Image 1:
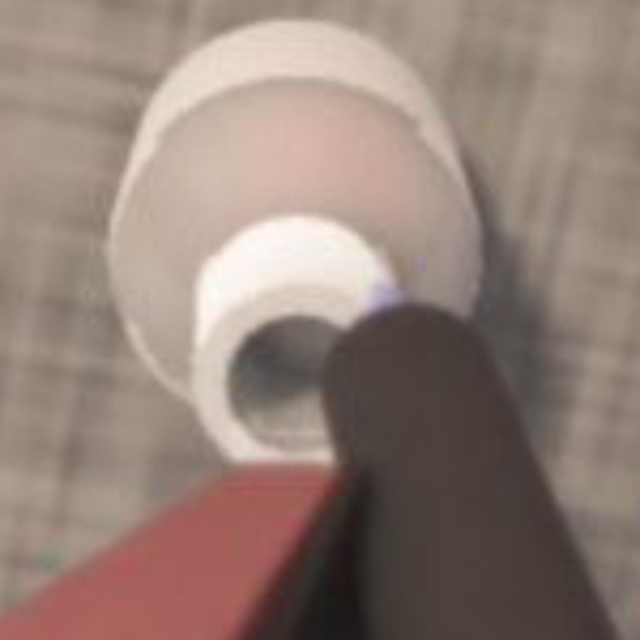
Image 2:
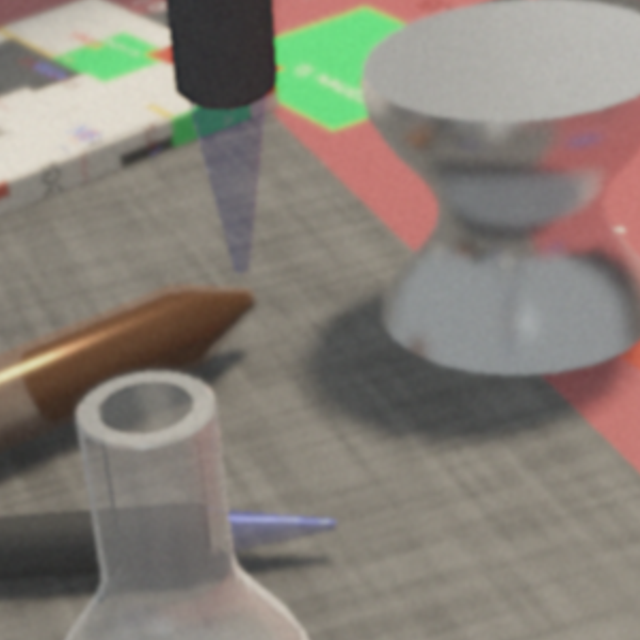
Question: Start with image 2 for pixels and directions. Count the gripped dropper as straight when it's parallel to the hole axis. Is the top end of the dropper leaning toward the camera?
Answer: Yes

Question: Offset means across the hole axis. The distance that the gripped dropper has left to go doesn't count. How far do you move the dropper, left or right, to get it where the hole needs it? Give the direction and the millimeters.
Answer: 13.0 mm left

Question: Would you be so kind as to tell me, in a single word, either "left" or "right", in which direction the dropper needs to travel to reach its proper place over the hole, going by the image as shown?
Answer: left

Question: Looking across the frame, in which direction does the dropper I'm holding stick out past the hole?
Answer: To the right.
